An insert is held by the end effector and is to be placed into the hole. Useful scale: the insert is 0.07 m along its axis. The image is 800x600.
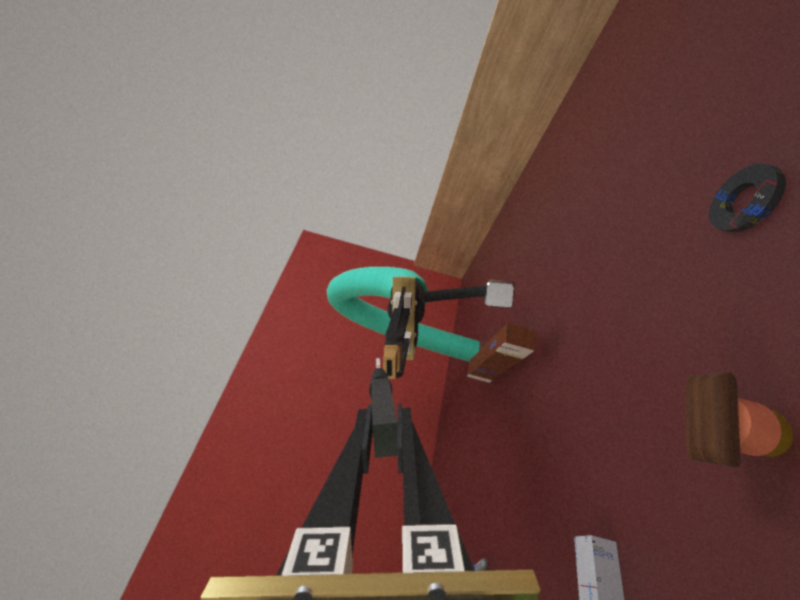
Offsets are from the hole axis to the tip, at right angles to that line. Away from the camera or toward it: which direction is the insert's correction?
Away from the camera.
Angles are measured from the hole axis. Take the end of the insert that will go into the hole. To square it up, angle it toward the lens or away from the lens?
Away from the lens
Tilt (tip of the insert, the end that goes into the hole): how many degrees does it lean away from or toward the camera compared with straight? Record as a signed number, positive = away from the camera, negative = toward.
-2°
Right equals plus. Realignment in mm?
7.9 mm
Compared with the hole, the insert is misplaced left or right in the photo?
Left
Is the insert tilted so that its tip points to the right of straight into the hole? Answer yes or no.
no
